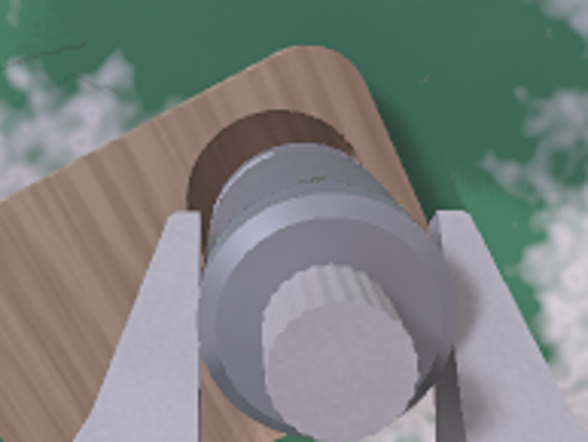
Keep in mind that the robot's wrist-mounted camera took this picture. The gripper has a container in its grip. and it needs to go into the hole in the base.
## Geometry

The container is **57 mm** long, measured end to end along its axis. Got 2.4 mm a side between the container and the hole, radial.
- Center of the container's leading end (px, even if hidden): [299, 230]
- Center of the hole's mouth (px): [277, 203]
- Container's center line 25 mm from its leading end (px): [312, 275]
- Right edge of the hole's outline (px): [369, 203]
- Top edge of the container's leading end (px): [301, 154]
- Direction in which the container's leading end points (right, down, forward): [0.03, -0.31, 0.95]
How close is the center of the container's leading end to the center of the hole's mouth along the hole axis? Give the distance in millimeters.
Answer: Unclear when looking along the axis: about 16 to 32 mm. A side view would settle it.
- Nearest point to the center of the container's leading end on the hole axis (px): [285, 227]
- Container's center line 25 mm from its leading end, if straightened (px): [317, 275]
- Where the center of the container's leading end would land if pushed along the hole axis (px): [289, 207]
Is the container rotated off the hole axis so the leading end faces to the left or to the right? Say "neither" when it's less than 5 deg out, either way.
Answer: neither
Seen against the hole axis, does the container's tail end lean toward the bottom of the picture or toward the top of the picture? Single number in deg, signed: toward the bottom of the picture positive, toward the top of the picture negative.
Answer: 0
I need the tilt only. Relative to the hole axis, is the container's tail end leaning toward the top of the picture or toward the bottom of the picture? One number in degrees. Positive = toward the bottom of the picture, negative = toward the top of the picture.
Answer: 0
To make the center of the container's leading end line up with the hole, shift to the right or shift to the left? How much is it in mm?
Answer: 2.2 mm left
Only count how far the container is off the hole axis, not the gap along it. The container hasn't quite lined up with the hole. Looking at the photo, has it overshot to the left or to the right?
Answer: It has overshot to the right.
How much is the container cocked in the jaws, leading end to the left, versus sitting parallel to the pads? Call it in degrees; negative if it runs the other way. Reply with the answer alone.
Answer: -1
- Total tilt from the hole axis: 1 deg
